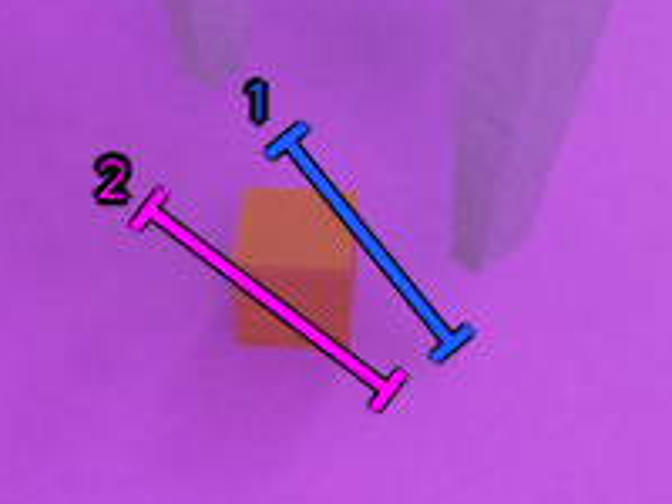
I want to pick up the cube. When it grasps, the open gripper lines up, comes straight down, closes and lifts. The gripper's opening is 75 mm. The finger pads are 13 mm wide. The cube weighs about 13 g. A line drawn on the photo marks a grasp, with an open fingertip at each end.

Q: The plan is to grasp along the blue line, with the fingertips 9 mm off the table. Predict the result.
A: A finger catches its edge, and pushes it aside.
